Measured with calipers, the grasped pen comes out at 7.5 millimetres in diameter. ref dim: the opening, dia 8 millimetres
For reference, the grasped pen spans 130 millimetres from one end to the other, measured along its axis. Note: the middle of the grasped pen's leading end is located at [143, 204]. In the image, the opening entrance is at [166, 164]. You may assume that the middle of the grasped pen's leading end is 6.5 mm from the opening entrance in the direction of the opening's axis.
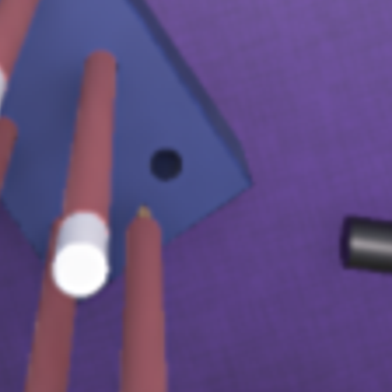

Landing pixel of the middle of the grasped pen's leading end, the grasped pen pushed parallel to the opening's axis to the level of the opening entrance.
[143, 193]
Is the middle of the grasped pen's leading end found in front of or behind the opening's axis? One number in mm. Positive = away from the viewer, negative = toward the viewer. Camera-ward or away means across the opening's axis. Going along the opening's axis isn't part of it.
6.6
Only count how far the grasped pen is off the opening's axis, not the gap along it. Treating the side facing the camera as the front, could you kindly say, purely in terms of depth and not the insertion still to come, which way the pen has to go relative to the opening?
Toward the front
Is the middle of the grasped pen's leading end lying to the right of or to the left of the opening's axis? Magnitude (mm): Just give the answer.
left, 5.8 mm
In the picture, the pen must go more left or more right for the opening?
More right
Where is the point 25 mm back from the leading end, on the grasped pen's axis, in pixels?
[143, 250]
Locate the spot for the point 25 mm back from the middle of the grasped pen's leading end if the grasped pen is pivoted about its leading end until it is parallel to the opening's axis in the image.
[145, 252]
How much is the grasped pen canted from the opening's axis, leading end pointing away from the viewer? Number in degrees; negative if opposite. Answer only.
1.1
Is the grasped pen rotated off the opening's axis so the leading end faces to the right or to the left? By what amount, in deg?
right, 0.7°
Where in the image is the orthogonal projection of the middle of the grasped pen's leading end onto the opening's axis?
[167, 175]
